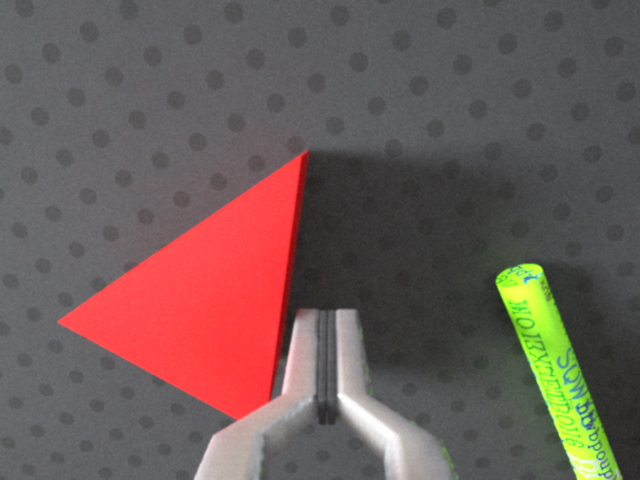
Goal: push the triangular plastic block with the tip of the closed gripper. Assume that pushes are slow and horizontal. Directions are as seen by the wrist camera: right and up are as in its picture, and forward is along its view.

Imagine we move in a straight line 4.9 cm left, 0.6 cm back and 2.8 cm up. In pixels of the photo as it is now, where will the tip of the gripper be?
(163, 231)

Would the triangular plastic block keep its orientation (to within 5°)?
No.

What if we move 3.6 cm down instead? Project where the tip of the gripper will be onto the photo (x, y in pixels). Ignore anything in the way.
(327, 438)

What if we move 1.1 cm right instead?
(363, 323)

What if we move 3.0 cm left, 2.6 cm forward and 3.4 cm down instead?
(245, 399)

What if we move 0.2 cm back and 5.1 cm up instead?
(327, 155)
